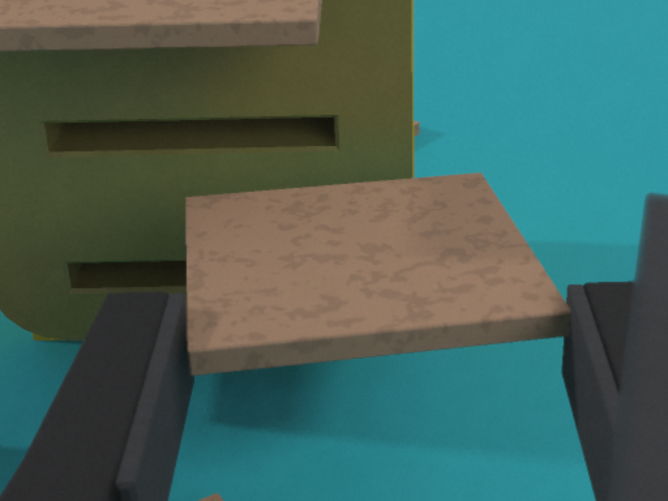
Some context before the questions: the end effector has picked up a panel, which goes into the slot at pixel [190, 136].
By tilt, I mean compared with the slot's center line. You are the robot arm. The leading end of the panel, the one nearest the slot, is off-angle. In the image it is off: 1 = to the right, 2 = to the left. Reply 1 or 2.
2
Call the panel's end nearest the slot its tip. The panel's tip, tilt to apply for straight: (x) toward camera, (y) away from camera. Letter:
x
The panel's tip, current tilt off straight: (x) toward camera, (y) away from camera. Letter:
y
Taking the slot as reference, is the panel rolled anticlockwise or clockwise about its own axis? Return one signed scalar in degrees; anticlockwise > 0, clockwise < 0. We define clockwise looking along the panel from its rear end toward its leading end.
0
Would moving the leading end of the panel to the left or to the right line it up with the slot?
Left
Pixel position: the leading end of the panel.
[336, 194]
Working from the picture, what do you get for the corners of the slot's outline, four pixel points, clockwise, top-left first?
[43, 124], [334, 118], [335, 147], [47, 153]
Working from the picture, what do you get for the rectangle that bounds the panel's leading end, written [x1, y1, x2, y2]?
[185, 171, 480, 217]
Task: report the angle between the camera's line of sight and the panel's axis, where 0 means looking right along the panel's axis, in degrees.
24°
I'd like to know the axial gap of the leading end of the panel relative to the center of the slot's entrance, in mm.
13 mm
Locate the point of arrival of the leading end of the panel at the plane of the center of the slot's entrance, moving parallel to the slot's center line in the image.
[338, 155]
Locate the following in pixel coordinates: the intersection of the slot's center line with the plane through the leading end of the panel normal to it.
[177, 174]
